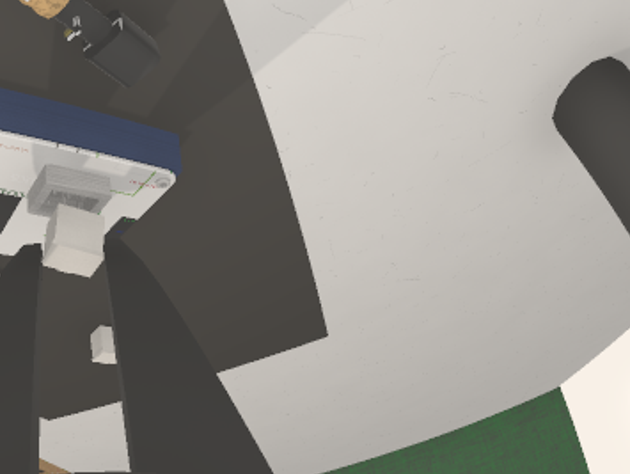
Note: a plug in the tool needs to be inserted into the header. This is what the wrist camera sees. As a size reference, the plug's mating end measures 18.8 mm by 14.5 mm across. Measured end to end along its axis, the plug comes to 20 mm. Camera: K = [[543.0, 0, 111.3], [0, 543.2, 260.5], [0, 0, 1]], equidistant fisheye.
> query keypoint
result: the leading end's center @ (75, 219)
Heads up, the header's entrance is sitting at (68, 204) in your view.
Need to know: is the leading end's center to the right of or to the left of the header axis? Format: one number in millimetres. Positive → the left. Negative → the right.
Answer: -2.4
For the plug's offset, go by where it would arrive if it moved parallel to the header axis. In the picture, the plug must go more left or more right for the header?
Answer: More left
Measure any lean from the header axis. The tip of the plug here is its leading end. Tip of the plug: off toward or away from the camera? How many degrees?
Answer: Away, 9°
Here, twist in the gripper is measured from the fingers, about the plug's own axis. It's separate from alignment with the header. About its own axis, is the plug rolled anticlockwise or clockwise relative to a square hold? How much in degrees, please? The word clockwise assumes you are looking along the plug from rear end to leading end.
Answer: Clockwise, 23°
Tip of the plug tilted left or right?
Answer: Right
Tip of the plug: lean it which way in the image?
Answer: Left
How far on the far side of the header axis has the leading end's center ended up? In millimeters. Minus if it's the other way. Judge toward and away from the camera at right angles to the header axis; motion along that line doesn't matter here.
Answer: +5.9
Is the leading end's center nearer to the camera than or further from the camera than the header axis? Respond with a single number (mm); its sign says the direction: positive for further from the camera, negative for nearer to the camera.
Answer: +5.9
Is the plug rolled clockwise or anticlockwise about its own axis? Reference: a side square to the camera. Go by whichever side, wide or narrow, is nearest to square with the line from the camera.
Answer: Clockwise
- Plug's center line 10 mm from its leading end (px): (73, 240)
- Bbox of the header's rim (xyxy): [38, 190, 100, 218]
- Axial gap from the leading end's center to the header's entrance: 3.4 mm
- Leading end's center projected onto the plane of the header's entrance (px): (75, 212)
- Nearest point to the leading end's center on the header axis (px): (69, 212)
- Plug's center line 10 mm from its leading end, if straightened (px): (76, 242)
